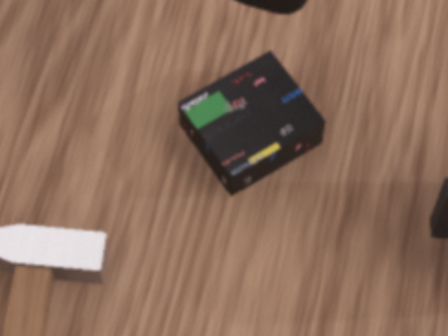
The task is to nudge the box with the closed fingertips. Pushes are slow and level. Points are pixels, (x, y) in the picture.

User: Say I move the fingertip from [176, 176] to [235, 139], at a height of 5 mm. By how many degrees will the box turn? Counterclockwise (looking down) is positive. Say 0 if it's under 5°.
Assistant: 0

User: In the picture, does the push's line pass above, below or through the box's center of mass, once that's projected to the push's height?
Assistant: Through it
